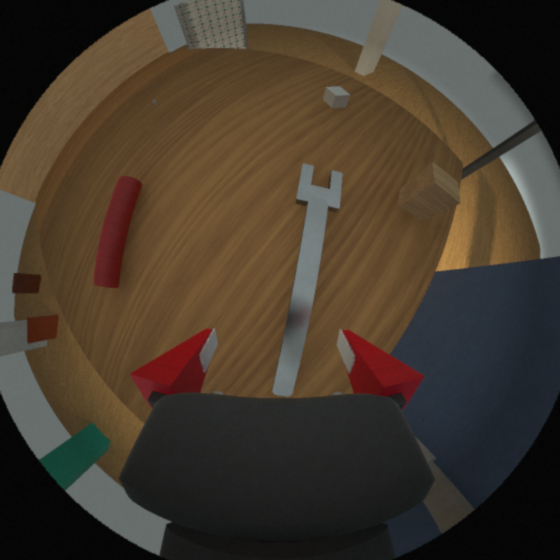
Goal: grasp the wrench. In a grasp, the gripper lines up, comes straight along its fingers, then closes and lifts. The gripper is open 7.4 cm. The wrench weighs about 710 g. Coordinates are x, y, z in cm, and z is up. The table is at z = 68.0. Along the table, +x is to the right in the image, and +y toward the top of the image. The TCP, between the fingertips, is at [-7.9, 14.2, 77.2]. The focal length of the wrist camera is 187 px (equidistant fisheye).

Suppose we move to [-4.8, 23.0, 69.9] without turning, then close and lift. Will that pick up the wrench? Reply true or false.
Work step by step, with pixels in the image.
Open fingertips: [272, 229] and [343, 231]
Their height above the table: 1.9 cm
Way in: clear.
Between the pads: nothing. They close 0.4 cm short of it.
Answer: false

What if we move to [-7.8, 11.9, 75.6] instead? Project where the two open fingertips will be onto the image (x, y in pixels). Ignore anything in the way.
[228, 362] and [331, 362]

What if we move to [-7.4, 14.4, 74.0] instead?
[236, 324] and [332, 324]

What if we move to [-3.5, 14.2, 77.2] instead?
[289, 338] and [396, 331]

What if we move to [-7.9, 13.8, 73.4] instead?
[231, 330] and [323, 331]

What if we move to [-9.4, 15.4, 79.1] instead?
[180, 322] and [323, 326]

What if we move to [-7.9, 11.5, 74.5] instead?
[229, 361] and [325, 361]

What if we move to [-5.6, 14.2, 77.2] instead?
[254, 338] and [371, 334]

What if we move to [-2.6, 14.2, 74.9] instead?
[300, 329] and [389, 324]
